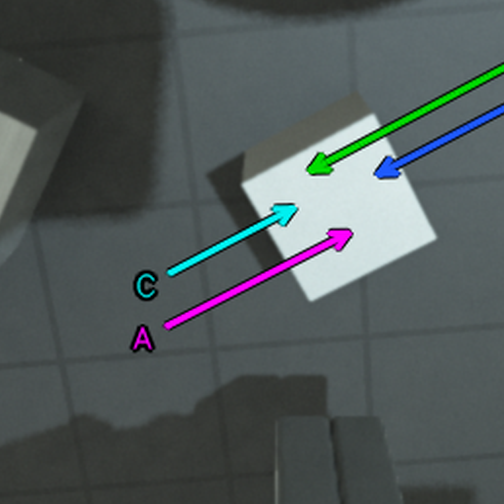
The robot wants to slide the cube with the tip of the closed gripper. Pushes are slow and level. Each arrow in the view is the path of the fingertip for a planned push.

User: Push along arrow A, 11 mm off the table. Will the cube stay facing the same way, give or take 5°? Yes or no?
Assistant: No
